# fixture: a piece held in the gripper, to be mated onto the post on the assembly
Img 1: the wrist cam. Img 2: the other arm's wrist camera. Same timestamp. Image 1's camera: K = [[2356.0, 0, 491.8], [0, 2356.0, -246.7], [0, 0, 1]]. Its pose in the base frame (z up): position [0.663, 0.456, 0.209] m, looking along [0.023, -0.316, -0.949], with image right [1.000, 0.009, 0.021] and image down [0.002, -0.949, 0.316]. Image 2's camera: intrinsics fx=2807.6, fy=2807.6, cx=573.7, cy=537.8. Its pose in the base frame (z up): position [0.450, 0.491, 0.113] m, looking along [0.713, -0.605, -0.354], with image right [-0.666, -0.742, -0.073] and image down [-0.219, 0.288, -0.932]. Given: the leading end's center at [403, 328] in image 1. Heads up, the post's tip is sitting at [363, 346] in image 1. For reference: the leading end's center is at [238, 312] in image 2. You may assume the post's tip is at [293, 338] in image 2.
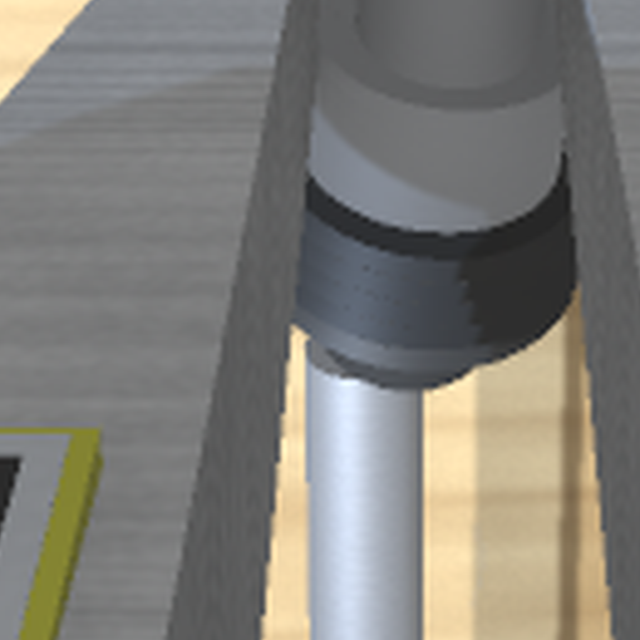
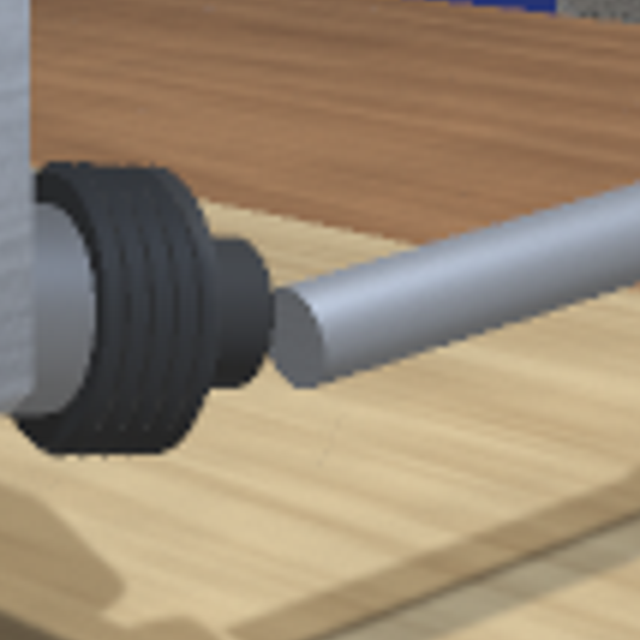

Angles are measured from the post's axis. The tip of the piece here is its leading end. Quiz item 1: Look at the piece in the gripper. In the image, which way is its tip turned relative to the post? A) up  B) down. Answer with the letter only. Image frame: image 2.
B
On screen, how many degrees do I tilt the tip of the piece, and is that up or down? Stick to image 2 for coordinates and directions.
15°, up
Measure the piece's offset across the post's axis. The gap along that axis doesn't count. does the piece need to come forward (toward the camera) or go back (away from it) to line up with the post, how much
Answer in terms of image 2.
forward, 2.2 mm
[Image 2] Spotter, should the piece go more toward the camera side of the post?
Yes
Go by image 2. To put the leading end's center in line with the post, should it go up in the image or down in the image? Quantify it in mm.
down, 3.7 mm
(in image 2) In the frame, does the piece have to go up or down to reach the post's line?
It has to go down in the frame.
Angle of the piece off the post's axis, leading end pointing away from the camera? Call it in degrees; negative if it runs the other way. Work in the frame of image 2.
-2
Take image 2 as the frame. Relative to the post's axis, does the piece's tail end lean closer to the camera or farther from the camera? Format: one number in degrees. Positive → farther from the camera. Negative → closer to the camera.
2
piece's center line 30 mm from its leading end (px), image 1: [445, 41]
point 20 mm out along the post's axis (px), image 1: [361, 128]
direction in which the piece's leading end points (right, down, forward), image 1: [-0.13, 0.84, 0.53]
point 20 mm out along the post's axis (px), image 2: [111, 394]
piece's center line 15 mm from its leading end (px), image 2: [90, 310]
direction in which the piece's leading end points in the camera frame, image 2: [0.81, -0.03, 0.59]
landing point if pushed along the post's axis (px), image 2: [268, 304]
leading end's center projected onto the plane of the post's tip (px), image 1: [403, 365]
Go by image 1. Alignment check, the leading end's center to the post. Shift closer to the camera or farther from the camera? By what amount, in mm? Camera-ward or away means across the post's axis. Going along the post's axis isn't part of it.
farther, 2.9 mm
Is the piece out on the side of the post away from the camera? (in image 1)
No
